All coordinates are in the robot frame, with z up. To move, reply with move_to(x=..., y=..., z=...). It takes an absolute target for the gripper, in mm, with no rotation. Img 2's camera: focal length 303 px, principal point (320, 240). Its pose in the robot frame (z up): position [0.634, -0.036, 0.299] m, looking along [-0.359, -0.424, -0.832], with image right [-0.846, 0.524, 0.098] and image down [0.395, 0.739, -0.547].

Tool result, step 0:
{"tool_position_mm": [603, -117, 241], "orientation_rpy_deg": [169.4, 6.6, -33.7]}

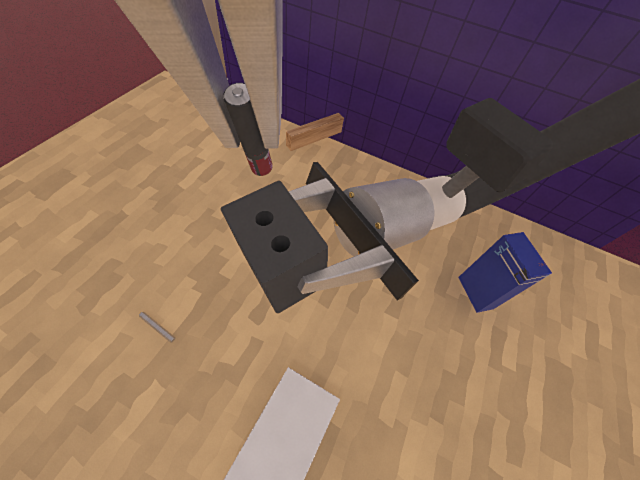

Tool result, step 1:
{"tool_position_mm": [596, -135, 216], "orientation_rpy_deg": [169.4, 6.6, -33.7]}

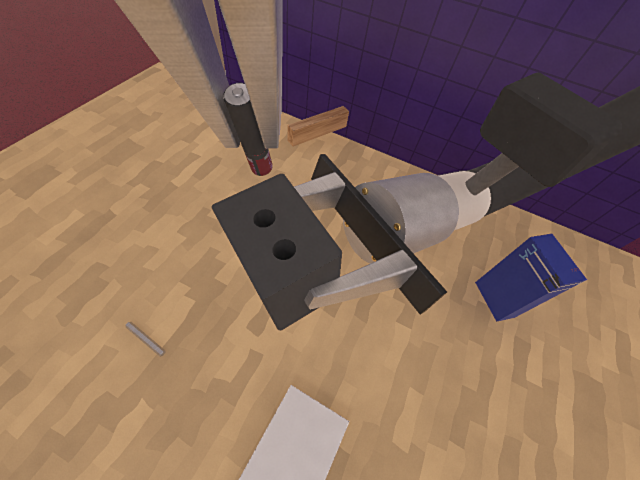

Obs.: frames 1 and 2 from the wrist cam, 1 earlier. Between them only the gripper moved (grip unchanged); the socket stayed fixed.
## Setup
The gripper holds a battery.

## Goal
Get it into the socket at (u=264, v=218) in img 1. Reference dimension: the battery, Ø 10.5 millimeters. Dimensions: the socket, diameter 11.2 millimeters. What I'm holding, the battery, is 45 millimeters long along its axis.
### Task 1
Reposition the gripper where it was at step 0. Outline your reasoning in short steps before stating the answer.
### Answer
Now at [596, -135, 216]
Move by [7, 18, 25]
x: 596 + 7 = 603
y: -135 + 18 = -117
z: 216 + 25 = 241
Answer: move_to(x=603, y=-117, z=241)
